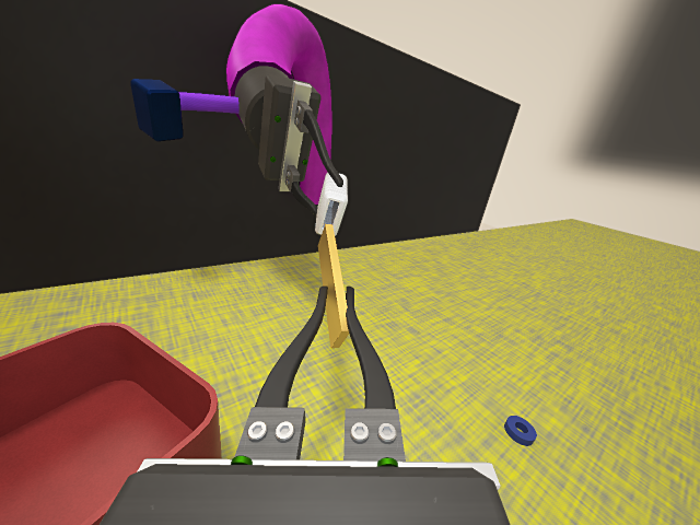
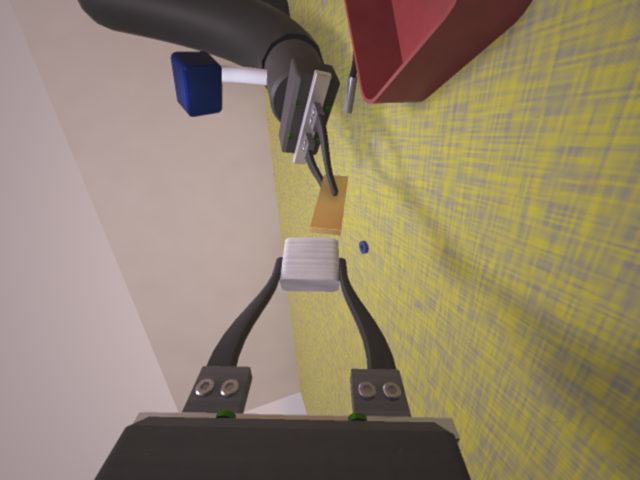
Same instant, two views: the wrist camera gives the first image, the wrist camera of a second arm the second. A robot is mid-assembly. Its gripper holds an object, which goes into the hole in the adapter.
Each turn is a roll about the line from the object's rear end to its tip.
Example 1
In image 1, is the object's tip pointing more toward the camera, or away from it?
away
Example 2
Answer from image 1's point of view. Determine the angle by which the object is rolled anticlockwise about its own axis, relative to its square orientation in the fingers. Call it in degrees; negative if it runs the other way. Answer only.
-18
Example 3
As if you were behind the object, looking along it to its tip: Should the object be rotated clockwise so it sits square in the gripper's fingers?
no
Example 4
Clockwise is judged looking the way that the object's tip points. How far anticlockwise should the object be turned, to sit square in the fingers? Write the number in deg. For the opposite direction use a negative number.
+18
